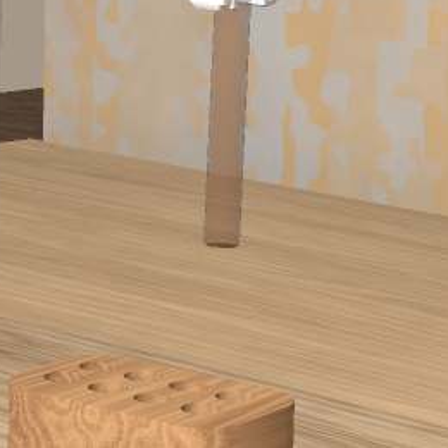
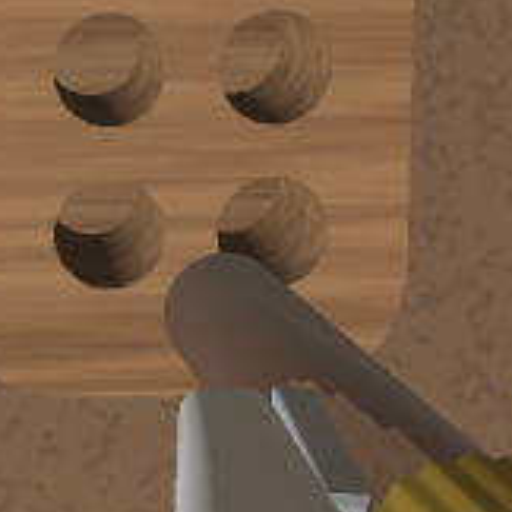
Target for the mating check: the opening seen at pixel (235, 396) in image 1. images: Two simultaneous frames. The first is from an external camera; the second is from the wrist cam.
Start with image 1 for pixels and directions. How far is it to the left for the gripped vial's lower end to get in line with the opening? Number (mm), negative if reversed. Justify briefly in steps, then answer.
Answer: Leading end at [221, 245], opening at [235, 396]
Gap along the axis ≈ 43.6 mm
Pushed straight in, it lands at [217, 403]
Its miss has a component of 17.4 px to the left
Scale that way ≈ 3.67 px/mm
Offset = 17.4 / 3.67 = 4.7 mm
Final answer: -4.7
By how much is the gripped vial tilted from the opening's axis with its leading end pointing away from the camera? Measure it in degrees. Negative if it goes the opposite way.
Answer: -3
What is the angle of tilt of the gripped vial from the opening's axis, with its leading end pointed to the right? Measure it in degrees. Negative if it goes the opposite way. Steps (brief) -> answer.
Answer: Leading end at [221, 245]
50 mm back along its center line: [230, 60]
If it were straight, that would be at [225, 60]
The difference has a component of 4.3 px to the right
At about 3.74 px/mm, that's 4.3 / 3.74 = 1.1 mm
Its back end leans asin(1.1 / 50) = 1° that way, so its leading end points to the left
Final answer: -1
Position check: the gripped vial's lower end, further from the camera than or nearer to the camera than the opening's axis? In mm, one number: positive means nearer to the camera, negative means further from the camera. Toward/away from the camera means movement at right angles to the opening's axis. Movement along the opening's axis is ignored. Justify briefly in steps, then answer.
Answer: Leading end at [221, 245], opening at [235, 396]
Gap along the axis ≈ 43.6 mm
Pushed straight in, it lands at [217, 403]
Its miss has a component of 7.7 px nearer to the camera
Scale that way ≈ 1.0 px/mm
Offset = 7.7 / 1.0 = 7.7 mm
Final answer: 7.7
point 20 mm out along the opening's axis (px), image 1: [237, 324]
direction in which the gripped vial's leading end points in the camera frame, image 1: [-0.04, 1.00, 0.05]
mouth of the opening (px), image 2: [272, 232]
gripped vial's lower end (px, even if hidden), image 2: [222, 311]
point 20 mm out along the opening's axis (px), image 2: [298, 260]
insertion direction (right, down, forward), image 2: [0.00, -0.21, 0.98]
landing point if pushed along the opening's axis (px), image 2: [180, 239]
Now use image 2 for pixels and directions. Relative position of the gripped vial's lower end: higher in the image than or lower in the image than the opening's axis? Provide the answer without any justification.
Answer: lower
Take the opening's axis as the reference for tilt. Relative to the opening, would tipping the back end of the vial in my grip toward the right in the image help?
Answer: No
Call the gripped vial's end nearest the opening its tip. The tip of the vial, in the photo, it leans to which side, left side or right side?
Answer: left
